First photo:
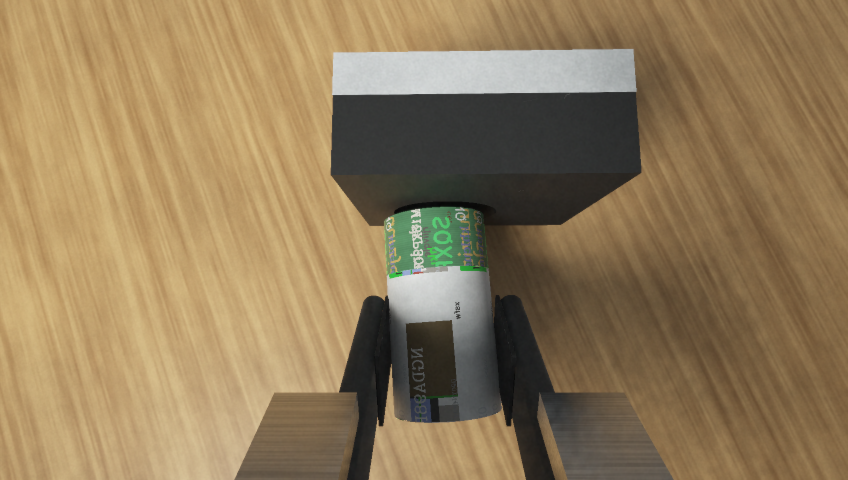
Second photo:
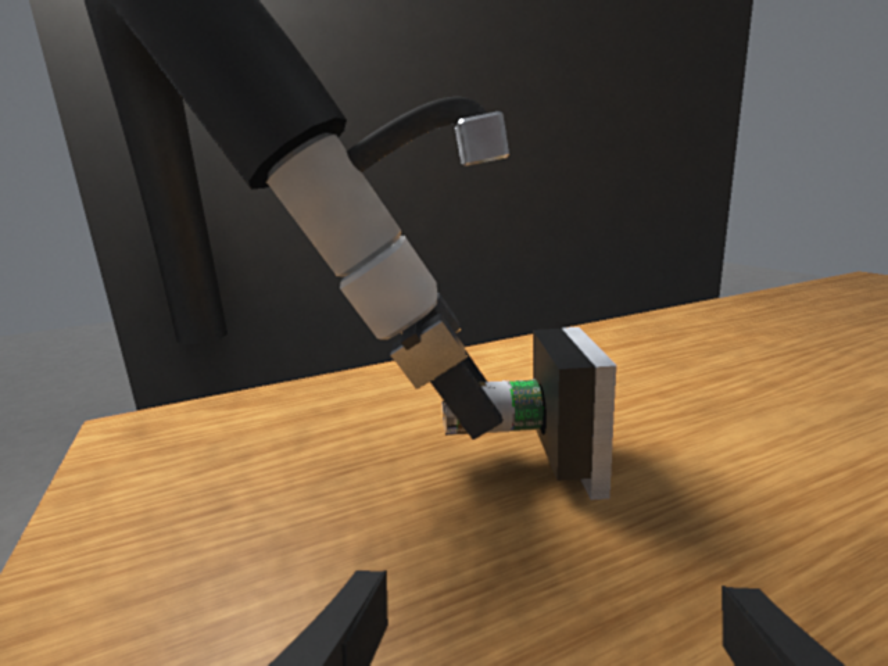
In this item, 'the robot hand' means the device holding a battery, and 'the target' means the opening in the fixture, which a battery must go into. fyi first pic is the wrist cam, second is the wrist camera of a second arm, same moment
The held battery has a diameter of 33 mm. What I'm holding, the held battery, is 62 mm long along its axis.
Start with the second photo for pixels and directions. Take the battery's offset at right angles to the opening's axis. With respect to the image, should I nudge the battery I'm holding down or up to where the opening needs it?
down
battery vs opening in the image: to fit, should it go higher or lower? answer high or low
low
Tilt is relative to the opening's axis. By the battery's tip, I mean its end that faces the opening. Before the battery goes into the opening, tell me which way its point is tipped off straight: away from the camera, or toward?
Away
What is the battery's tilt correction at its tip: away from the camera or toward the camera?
The tip needs 4° toward the camera.
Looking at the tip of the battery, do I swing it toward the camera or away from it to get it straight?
Toward
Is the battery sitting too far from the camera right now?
Yes
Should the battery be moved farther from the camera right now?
No
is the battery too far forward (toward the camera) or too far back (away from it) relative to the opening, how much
too far back, 2.8 mm
